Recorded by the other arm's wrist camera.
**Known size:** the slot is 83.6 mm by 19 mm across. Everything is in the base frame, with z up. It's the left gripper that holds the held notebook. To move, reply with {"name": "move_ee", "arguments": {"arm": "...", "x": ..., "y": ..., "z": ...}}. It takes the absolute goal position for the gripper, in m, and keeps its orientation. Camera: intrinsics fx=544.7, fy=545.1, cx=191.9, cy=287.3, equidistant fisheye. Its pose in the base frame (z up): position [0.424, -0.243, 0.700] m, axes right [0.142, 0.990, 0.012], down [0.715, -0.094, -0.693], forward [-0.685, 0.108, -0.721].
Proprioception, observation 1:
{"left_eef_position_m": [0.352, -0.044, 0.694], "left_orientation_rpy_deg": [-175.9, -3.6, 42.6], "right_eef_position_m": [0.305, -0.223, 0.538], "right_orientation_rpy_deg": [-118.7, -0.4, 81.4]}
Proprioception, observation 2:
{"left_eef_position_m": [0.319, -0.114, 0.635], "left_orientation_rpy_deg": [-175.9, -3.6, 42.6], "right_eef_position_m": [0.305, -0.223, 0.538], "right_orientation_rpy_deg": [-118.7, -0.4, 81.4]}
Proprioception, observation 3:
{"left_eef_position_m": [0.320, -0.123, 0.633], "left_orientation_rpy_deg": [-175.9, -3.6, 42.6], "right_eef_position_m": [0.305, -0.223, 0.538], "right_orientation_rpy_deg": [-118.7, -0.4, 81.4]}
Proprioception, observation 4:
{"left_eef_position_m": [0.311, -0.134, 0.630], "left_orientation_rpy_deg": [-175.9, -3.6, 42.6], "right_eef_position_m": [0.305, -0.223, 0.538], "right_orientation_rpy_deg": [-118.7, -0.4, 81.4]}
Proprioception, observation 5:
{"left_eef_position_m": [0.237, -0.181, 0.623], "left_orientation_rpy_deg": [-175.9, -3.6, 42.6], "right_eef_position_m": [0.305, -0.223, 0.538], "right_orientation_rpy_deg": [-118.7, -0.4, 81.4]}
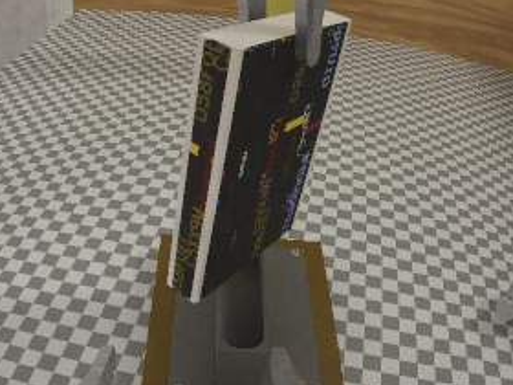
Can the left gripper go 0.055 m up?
{"name": "move_ee", "arguments": {"arm": "left", "x": 0.237, "y": -0.181, "z": 0.678}}
